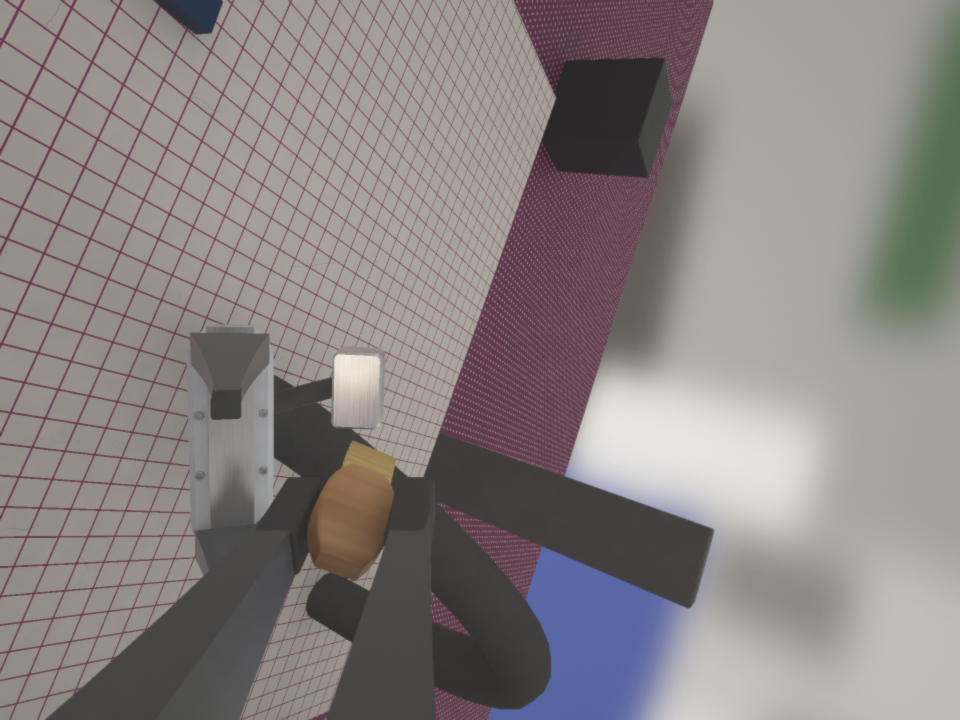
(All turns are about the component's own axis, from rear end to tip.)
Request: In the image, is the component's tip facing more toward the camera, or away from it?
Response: away

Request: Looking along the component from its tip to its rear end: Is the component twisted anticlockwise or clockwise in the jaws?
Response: anticlockwise

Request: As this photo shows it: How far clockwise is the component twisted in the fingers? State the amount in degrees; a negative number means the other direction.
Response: 27.2
